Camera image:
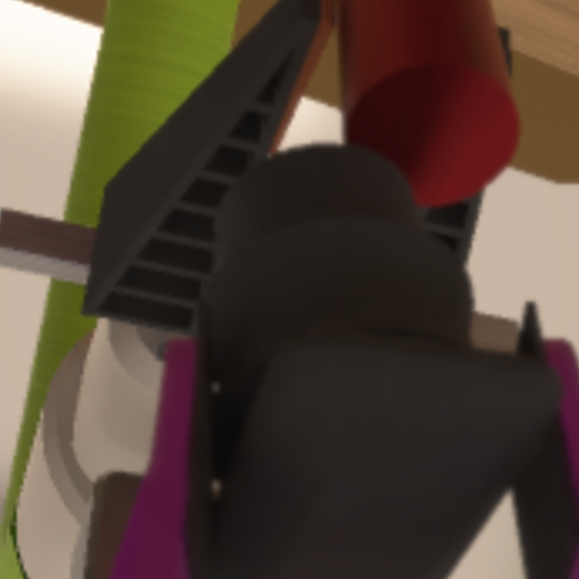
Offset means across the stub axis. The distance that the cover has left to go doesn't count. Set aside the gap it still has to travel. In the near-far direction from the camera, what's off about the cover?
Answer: It's too far from the camera.

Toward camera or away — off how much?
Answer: 10.5 mm away from the camera.

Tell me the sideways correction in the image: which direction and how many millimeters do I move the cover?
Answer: Right, 15.2 mm

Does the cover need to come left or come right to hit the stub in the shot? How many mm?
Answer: Right, 15.2 mm

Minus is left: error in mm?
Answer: -15.2 mm

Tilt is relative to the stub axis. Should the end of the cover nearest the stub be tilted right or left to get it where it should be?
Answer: right

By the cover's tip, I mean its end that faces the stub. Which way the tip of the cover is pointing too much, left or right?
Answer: It points too much to the left.

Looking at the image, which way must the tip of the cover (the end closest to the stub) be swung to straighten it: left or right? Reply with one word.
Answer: right
